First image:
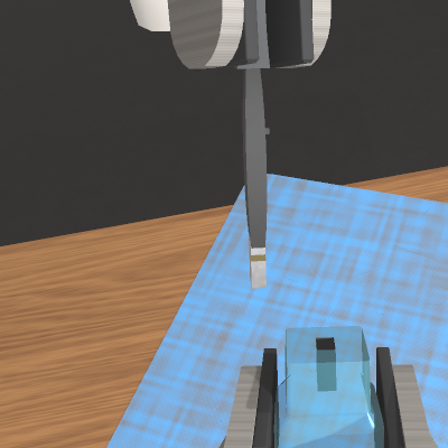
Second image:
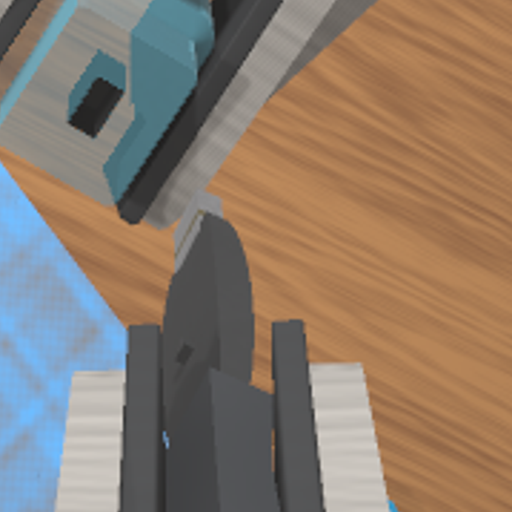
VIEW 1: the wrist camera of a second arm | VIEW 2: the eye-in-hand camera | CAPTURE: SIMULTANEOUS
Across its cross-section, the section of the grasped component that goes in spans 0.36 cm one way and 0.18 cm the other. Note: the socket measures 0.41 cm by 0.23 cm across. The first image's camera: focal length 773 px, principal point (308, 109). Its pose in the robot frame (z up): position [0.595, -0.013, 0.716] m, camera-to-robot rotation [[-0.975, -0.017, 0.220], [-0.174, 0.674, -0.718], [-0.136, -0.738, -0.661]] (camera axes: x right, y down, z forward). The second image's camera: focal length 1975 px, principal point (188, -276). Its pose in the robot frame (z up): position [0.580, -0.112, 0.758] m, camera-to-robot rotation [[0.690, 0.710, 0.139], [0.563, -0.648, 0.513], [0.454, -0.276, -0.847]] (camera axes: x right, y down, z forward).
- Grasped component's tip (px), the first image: (258, 284)
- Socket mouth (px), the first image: (325, 343)
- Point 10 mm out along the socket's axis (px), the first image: (323, 264)
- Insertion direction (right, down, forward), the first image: [0.02, 1.00, 0.07]
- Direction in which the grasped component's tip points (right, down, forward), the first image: [0.02, 1.00, 0.07]
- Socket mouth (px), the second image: (95, 107)
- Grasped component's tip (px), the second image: (197, 214)
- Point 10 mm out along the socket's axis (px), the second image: (93, 167)
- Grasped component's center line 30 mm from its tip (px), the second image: (215, 471)
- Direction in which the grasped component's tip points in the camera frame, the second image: [-0.03, -0.20, 0.98]
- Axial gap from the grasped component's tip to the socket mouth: 8 mm
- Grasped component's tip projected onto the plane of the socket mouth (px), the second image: (193, 165)
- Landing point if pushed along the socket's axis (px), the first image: (260, 345)
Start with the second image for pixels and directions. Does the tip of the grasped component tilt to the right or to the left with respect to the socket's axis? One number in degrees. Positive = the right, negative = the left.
0
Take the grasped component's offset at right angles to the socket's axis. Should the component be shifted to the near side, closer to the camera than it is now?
Yes
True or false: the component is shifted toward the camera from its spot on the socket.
False
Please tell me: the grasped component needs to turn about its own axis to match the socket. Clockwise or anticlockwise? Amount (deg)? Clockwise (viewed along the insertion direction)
Clockwise, 6°
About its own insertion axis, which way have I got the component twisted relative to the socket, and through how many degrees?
Counterclockwise, through 6 degrees.
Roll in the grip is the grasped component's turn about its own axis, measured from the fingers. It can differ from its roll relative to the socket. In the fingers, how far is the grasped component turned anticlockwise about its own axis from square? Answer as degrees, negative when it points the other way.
-28
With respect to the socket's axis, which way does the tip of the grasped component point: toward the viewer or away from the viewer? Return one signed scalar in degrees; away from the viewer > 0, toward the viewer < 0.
0
